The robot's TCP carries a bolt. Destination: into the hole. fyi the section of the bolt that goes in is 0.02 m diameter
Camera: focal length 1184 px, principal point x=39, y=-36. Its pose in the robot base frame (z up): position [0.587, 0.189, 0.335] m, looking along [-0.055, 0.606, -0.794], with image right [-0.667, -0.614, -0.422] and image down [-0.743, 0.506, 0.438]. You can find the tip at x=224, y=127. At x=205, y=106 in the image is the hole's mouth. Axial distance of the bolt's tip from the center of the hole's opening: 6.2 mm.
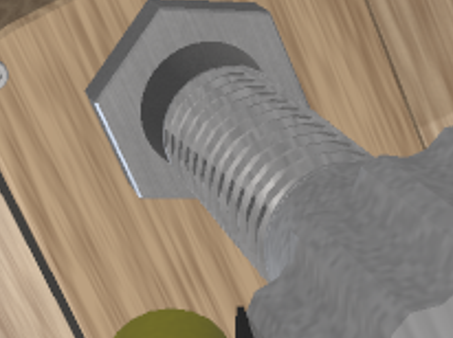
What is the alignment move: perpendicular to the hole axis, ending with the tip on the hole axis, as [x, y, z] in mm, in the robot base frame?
[1.4, -0.4, 0.1]
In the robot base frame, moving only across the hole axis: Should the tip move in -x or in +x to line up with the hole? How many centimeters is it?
+x, 0.1 cm
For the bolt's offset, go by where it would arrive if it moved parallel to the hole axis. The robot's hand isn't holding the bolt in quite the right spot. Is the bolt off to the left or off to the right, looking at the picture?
It's off to the right.
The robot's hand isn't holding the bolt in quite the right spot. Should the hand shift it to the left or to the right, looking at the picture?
It should shift it to the left.
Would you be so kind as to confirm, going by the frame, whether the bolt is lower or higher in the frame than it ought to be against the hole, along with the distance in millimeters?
Lower, 1 mm
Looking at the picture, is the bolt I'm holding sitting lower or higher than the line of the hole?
lower
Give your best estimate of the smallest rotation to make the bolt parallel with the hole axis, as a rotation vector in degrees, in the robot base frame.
[0, 0, 0]
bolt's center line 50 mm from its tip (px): x=386, y=280
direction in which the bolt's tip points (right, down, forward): [-0.20, -0.20, 0.96]
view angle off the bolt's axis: 28°
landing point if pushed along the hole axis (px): x=210, y=113
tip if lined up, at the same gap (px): x=219, y=119
